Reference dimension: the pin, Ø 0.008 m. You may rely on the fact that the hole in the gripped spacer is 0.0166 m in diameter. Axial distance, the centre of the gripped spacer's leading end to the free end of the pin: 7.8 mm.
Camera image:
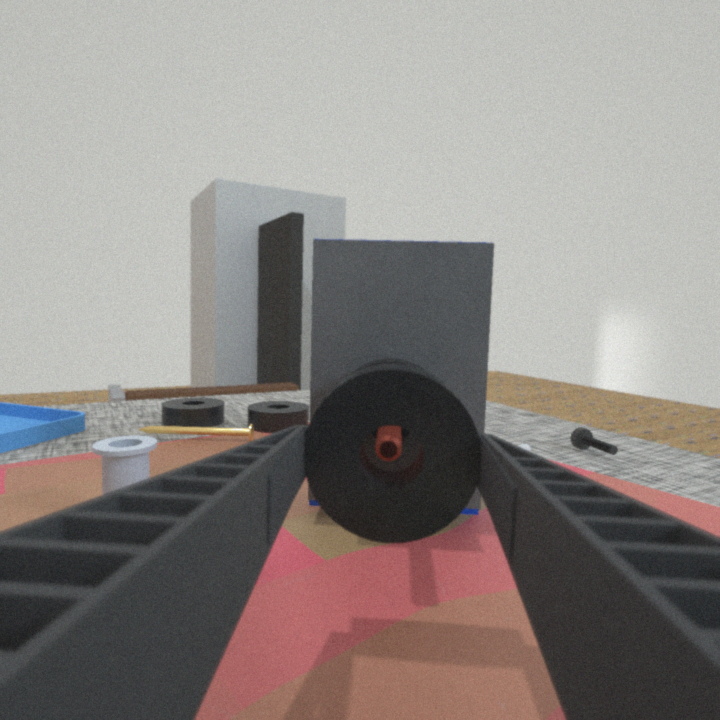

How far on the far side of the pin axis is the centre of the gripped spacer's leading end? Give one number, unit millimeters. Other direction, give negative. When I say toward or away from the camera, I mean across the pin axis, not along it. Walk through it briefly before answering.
Leading end at [391, 442], pin at [388, 449]
Gap along the axis ≈ 7.8 mm
Pushed straight on, it lands at [392, 435]
Its miss has a component of 14.1 px closer to the camera
Scale that way ≈ 3.28 px/mm
Offset = 14.1 / 3.28 = 4.3 mm
Answer: -4.3
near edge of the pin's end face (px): [388, 440]
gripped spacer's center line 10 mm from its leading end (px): [391, 452]
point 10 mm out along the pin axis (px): [387, 459]
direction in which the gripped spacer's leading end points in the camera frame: [0.07, -0.09, 0.99]
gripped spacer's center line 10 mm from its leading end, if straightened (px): [391, 452]
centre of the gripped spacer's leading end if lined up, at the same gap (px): [388, 457]
